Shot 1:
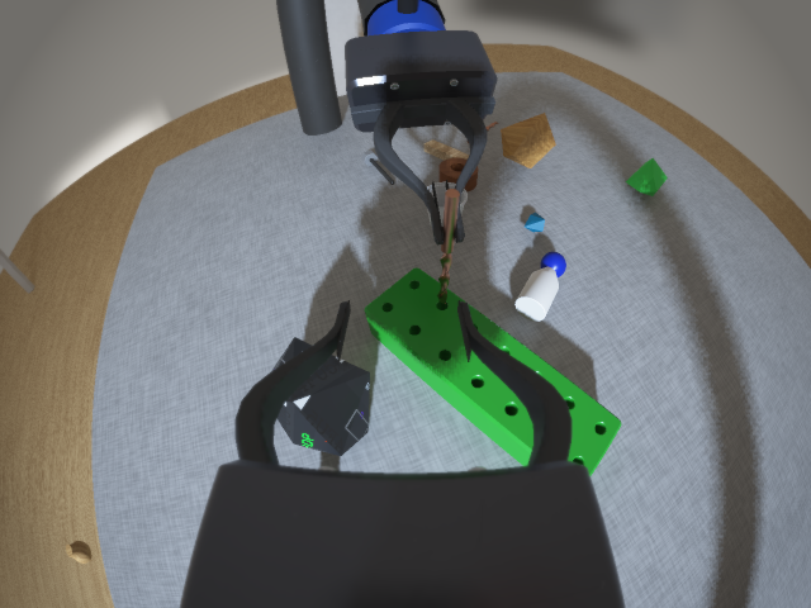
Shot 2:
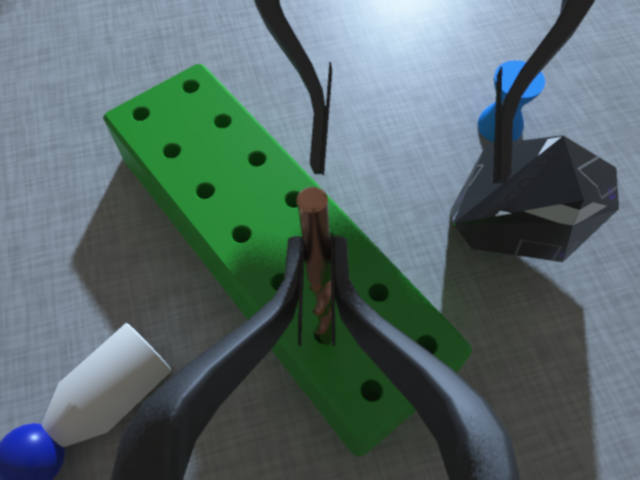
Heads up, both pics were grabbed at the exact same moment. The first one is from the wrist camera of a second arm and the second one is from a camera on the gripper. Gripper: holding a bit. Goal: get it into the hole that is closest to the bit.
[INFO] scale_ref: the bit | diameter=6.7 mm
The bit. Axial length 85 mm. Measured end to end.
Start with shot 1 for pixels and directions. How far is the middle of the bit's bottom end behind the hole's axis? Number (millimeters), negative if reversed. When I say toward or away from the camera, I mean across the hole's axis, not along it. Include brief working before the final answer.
Shot 1: leading end at (441, 300), hole at (442, 305)
Shot 2: leading end at (324, 336), hole at (324, 333)
Let g be the gap along the axis, d the offset away from shot 1's camera, and s the offset to the right in shot 1
s ≈ -0.5 mm
In shot 1 it looks 3.4 mm out along the axis: 0.57 g + 0.82 d = 3.4
In shot 2 it looks -1.2 mm out along the axis: 0.34 g - 0.92 d + 0.17 s = -1.2
Solving: g = 2.8 mm, d = 2.2 mm
=> 2.2

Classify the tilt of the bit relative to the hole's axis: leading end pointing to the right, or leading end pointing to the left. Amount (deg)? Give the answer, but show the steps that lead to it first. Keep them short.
Leading end at (441, 300)
50 mm back along its center line: (447, 245)
If it were straight, that would be at (443, 245)
The difference has a component of 3.8 px to the right
At about 1.9 px/mm, that's 3.8 / 1.9 = 2.0 mm
Its top leans asin(2.0 / 50) = 2° that way, so its leading end points to the left
=> 2° left

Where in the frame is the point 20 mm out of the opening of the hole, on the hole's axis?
(443, 286)

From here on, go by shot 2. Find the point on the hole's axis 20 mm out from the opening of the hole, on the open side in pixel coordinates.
(324, 311)

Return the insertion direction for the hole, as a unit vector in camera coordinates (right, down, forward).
[0.00, 0.48, 0.88]

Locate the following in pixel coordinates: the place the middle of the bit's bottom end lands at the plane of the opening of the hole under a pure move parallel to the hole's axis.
(324, 339)

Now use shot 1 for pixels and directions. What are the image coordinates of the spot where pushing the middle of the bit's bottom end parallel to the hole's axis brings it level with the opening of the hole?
(441, 302)
